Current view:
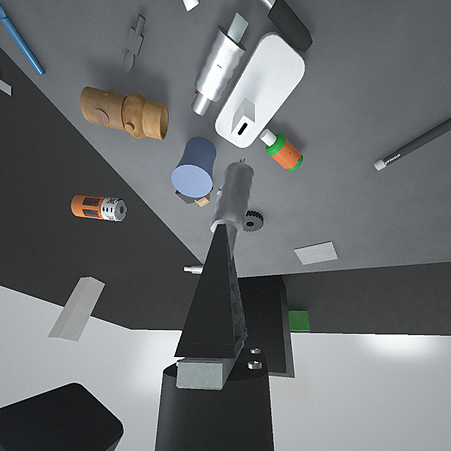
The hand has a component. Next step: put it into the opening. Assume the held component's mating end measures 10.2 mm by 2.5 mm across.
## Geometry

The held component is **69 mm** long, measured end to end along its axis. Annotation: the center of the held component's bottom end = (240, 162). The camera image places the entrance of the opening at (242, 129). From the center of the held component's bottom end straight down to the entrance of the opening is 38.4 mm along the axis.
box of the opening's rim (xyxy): [237, 122, 247, 135]
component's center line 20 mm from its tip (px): (235, 184)
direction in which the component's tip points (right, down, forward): [0.20, -0.88, 0.44]
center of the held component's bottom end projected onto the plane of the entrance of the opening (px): (242, 134)
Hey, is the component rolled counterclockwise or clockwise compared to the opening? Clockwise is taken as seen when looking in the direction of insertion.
counterclockwise
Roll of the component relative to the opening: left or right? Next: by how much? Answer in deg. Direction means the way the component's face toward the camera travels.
11° left
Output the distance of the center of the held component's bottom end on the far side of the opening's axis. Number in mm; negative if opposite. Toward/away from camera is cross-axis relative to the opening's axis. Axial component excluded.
4.0
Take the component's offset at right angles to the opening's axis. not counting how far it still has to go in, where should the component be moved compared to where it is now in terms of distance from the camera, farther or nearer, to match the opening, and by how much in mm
nearer, 4.0 mm
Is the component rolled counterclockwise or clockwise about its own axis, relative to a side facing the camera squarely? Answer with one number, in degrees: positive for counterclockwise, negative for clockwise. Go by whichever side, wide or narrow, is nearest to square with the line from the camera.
-14
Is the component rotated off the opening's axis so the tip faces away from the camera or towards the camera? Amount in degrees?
11° towards
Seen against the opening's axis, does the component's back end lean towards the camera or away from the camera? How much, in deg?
11° away
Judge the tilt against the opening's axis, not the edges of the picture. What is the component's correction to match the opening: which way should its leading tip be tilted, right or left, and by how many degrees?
Left, 6 degrees
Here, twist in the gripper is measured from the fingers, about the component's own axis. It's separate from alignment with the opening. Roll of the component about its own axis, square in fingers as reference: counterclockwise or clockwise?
clockwise
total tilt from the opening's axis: 13°
